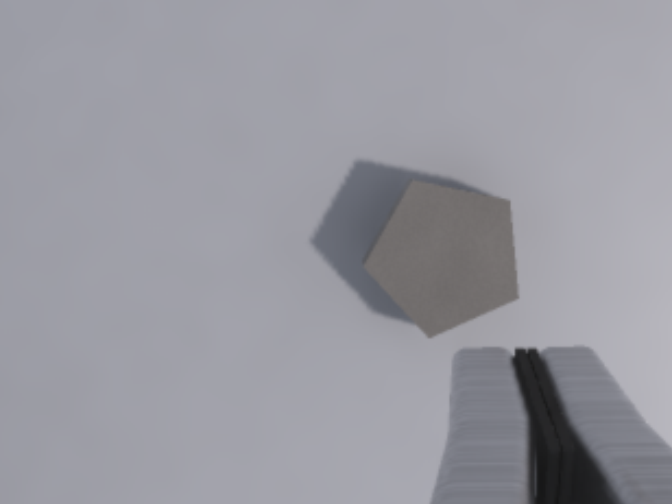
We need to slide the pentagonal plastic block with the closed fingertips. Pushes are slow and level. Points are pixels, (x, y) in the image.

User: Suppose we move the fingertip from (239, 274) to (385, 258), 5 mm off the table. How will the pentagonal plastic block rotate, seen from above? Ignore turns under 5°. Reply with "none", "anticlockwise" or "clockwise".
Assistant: none
